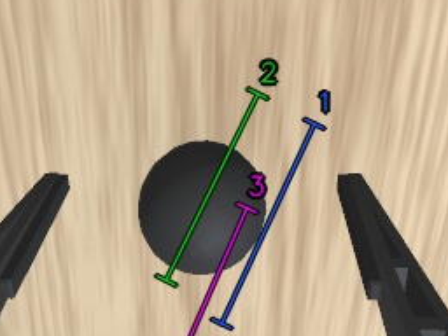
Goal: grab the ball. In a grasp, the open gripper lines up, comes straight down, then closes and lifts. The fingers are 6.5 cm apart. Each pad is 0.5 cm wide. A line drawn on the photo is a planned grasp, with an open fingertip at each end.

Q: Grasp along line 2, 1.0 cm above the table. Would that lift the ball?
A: Yes
